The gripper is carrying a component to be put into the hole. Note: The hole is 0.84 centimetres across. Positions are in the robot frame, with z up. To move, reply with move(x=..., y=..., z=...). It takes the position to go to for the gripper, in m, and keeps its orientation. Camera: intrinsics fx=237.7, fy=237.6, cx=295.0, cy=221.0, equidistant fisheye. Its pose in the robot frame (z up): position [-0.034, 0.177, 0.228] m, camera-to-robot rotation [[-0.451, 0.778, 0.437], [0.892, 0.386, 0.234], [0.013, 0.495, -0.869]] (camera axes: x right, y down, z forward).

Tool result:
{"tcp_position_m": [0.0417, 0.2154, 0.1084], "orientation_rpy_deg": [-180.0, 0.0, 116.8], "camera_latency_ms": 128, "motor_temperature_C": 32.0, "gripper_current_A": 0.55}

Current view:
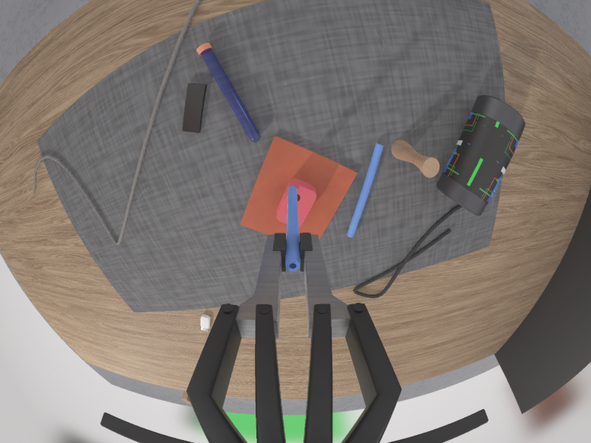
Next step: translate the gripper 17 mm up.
move(x=0.0417, y=0.2154, z=0.1254)

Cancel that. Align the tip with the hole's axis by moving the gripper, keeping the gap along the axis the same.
move(x=0.0484, y=0.2224, z=0.1084)
